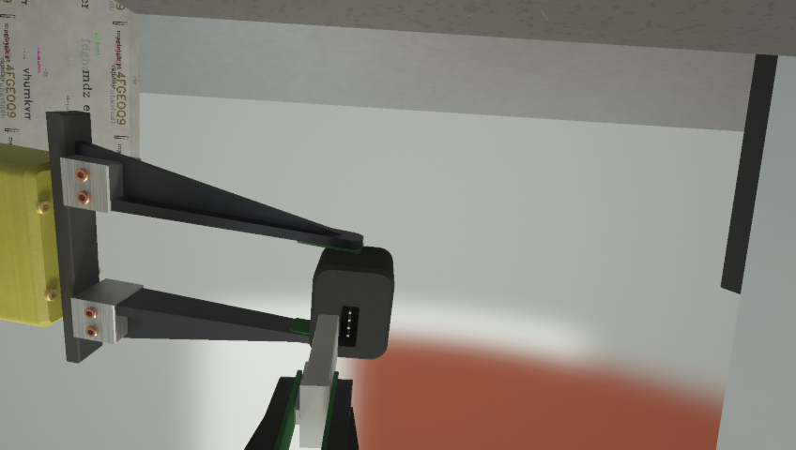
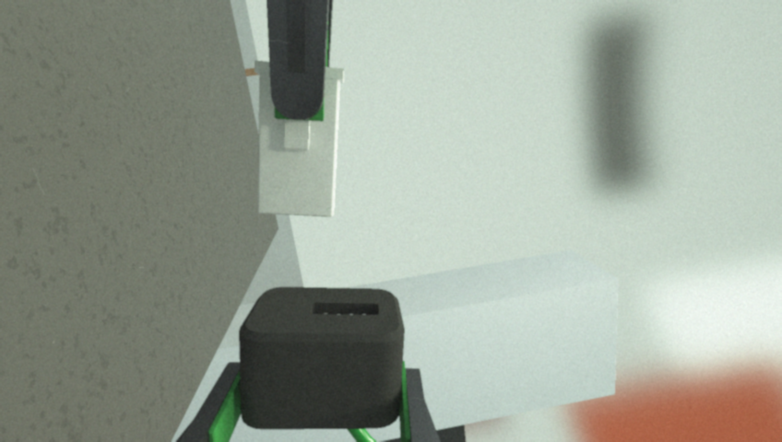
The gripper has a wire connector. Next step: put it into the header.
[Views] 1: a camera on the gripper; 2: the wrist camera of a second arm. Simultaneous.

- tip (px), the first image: (328, 337)
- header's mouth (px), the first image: (348, 326)
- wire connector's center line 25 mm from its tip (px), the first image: (316, 403)
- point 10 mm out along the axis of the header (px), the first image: (346, 343)
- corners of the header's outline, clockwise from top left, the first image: (341, 305), (359, 307), (355, 347), (337, 346)
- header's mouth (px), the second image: (345, 308)
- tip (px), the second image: (297, 213)
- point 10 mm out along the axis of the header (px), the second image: (346, 267)
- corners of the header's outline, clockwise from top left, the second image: (312, 302), (378, 303), (379, 315), (309, 313)
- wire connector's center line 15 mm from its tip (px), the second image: (299, 140)
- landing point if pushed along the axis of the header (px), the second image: (296, 317)
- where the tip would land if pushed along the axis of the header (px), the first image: (336, 298)
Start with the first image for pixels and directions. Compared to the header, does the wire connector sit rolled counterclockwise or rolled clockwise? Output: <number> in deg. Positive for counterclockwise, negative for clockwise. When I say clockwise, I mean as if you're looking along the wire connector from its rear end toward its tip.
2
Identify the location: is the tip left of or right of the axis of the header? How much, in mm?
left, 5.6 mm
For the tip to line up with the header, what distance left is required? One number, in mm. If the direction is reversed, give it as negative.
-5.6
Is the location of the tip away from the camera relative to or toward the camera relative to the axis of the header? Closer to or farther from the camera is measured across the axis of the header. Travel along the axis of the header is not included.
toward
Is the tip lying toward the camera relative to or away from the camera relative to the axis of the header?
toward
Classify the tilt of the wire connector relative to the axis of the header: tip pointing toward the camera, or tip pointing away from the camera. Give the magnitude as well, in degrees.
toward, 1 deg
